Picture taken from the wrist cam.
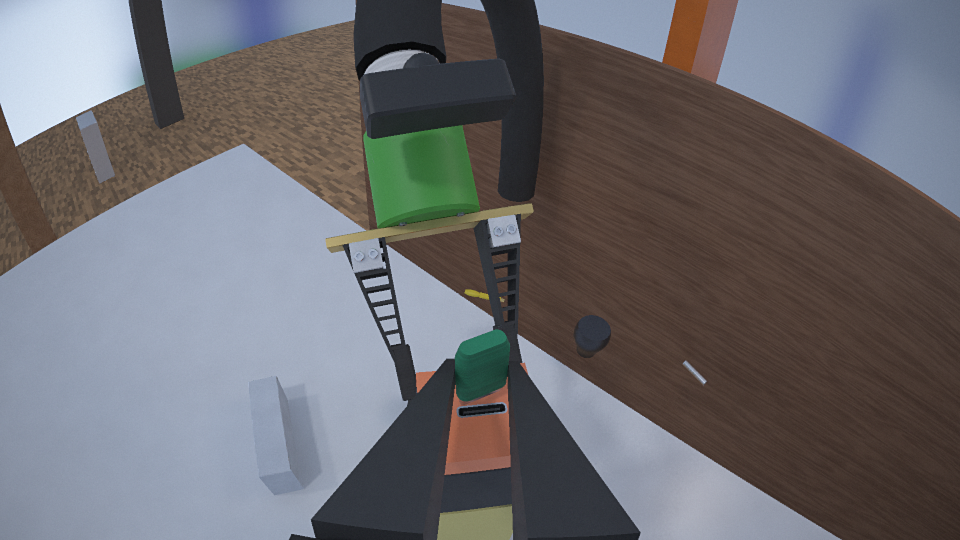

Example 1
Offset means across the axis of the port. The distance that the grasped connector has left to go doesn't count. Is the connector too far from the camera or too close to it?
Too far from the camera, by 4.2 mm.
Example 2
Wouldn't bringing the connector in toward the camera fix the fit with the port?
Yes
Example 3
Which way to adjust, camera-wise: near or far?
Near.
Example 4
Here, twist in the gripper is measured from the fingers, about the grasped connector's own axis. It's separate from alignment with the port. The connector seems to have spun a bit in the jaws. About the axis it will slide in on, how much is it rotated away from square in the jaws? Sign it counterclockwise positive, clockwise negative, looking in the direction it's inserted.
29°
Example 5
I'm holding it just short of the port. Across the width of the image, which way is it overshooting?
To the left.
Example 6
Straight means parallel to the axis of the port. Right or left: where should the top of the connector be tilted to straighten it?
right
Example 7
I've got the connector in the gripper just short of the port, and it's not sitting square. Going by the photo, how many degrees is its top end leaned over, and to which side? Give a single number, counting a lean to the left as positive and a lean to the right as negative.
3°
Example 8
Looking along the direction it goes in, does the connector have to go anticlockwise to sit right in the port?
No
